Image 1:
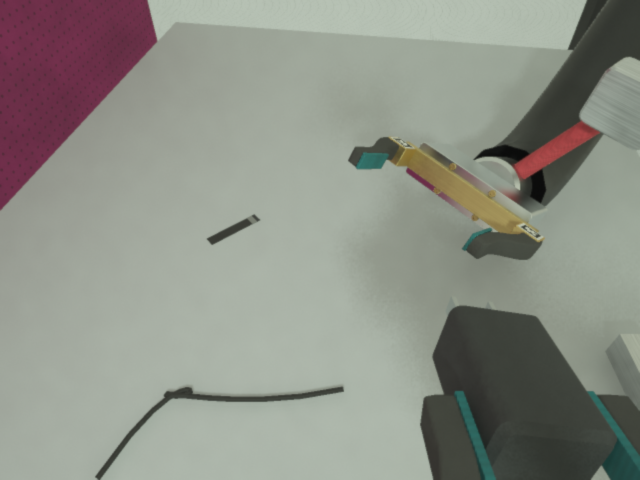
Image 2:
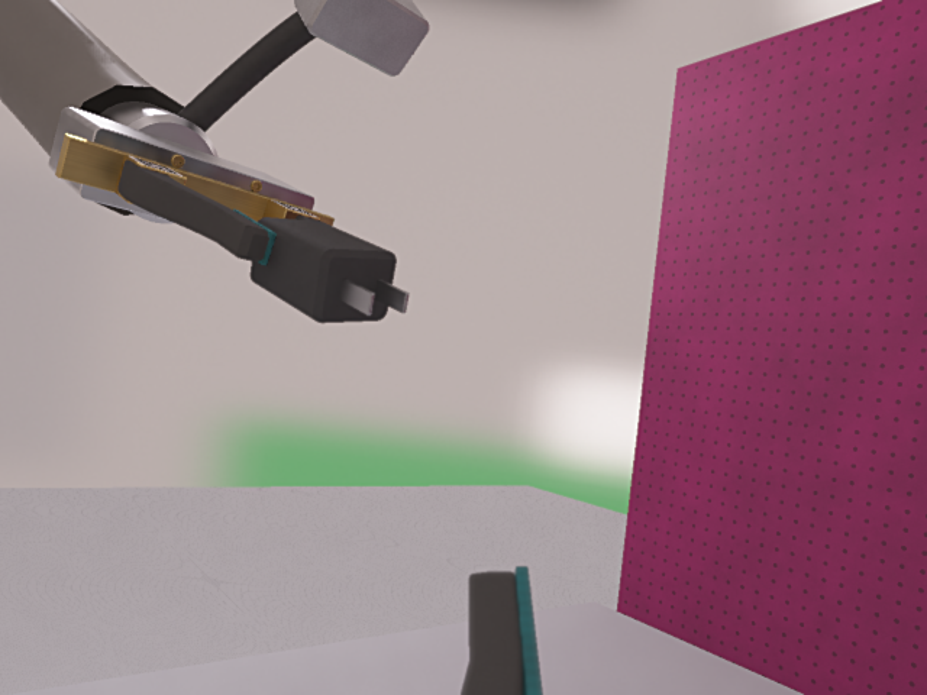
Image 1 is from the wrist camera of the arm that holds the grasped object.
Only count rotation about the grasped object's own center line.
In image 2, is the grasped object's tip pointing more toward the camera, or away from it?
toward
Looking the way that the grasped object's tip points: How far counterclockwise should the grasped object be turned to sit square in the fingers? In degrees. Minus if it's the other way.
10
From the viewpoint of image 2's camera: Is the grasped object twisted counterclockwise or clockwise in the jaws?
counterclockwise
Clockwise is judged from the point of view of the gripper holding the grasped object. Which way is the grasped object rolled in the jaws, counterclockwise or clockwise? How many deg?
clockwise, 10°
